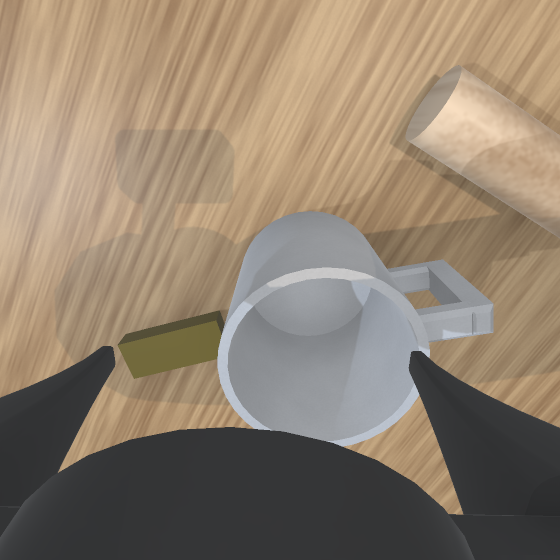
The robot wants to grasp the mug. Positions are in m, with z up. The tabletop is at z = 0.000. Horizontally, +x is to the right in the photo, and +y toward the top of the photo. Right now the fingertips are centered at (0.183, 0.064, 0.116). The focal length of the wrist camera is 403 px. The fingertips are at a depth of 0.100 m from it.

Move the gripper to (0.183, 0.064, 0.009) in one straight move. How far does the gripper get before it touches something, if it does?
About 0.033 m

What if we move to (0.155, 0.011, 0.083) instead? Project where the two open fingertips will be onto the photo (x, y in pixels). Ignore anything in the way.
(94, 429) and (291, 432)

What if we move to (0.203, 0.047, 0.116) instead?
(199, 410) and (478, 414)

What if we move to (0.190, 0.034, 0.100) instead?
(172, 410) and (407, 414)

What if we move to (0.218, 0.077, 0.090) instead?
(262, 270) and (511, 274)
